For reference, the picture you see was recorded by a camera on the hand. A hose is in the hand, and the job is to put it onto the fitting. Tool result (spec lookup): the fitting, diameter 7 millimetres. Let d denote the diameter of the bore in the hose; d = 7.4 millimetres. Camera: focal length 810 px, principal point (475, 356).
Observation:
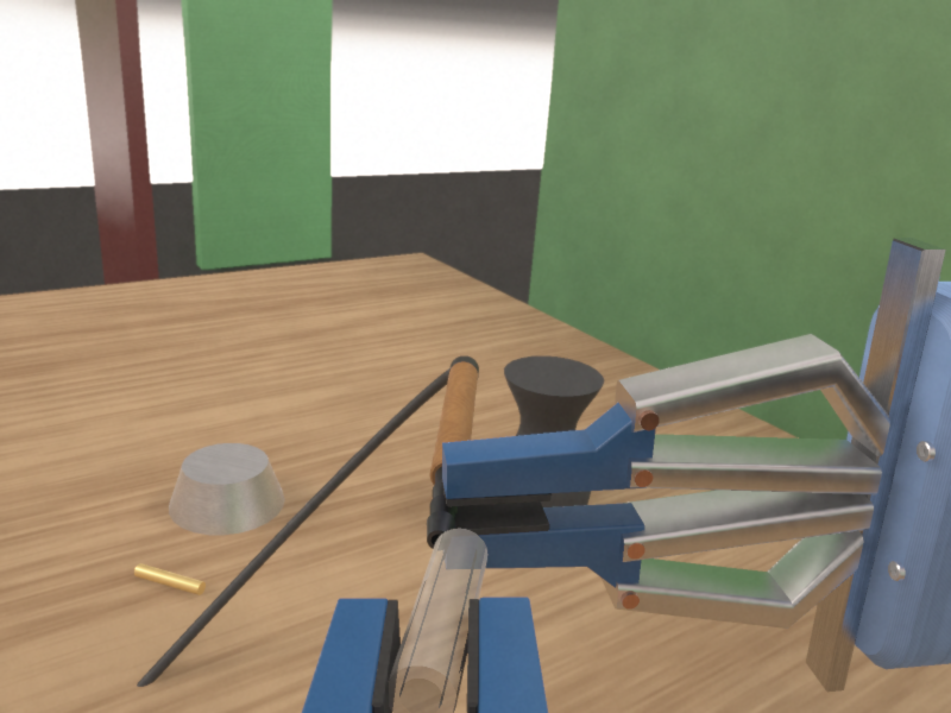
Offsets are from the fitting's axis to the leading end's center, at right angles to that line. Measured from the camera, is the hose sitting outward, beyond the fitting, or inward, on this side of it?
Outward

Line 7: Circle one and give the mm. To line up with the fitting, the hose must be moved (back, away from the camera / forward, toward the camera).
Forward, toward the camera, 0.8 mm

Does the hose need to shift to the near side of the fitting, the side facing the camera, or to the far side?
near

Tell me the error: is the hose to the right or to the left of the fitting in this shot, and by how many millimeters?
To the right, 5.3 millimeters

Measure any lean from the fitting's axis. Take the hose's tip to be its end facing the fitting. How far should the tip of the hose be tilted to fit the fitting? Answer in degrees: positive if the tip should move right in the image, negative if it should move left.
-5.0°

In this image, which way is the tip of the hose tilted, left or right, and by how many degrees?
Right, 5.0 degrees

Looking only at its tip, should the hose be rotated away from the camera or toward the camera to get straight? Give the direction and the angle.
Toward the camera, 4.5°

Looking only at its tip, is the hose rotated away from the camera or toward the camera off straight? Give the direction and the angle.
Away from the camera, 4.5°
